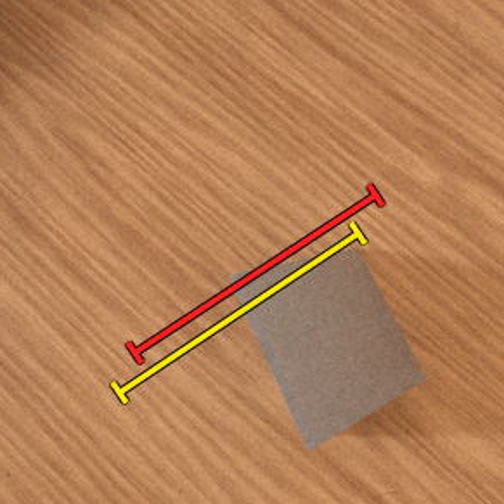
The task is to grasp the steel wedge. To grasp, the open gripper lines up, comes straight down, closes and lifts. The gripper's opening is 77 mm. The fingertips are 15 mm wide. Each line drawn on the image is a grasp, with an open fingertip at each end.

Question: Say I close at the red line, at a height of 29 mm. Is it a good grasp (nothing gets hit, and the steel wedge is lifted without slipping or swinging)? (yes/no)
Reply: no
